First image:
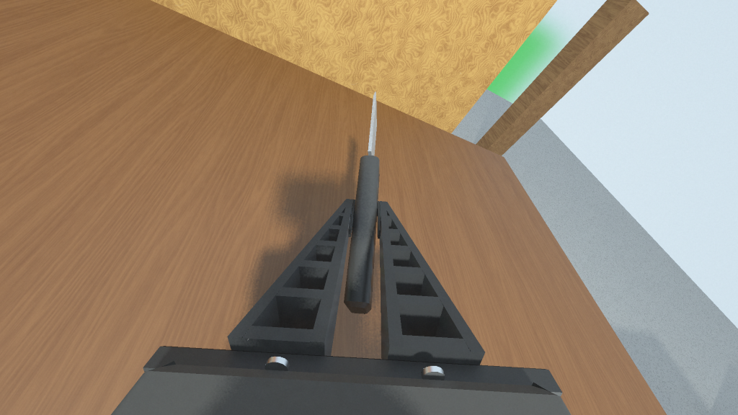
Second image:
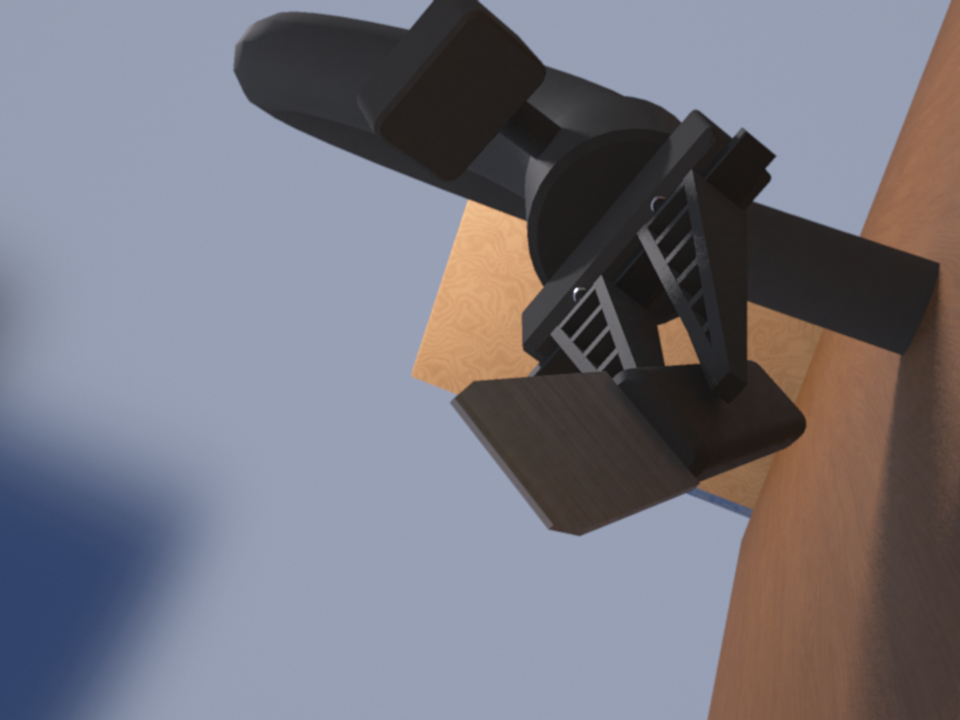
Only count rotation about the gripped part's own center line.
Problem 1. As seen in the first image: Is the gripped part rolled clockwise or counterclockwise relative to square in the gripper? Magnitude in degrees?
counterclockwise, 5 degrees
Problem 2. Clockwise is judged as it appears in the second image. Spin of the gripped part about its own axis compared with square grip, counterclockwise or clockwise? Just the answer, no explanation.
clockwise
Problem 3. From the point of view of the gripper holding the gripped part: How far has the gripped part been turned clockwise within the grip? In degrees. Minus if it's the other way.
-5
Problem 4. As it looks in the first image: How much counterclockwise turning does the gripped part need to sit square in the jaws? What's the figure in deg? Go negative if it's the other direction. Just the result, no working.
-5
